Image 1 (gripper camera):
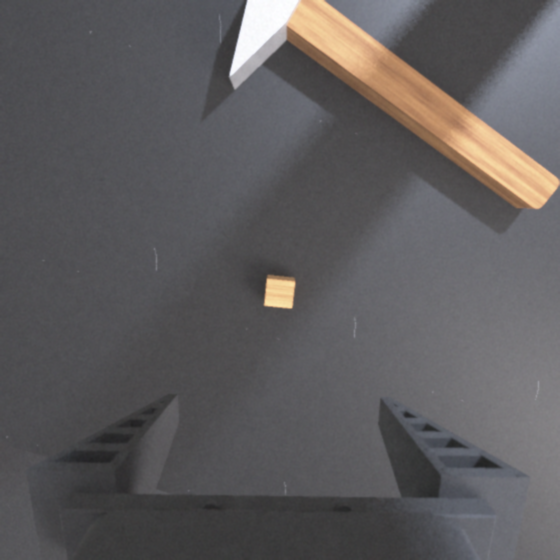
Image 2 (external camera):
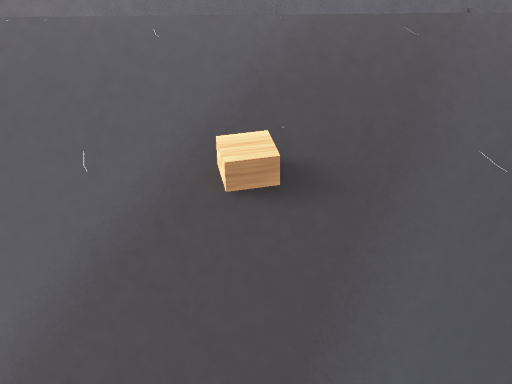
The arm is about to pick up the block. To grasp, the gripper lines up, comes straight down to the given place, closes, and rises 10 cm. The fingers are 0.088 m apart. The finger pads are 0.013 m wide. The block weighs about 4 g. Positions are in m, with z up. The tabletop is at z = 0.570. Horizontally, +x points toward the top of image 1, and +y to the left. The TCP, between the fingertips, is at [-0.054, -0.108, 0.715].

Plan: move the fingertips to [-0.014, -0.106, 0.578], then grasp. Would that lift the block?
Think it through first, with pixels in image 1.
Open fingertips: [222, 262] and [332, 264]
Their height above the table: 0.008 m
Way in: clear.
Between the pads: nothing. They close 0.004 m to the side of it.
Answer: No.

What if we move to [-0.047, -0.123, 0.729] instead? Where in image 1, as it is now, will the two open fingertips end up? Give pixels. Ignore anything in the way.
[204, 412] and [427, 415]

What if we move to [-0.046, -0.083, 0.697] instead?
[134, 370] and [316, 373]

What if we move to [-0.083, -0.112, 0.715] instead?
[189, 464] and [382, 466]

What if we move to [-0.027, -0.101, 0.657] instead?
[190, 309] and [341, 311]
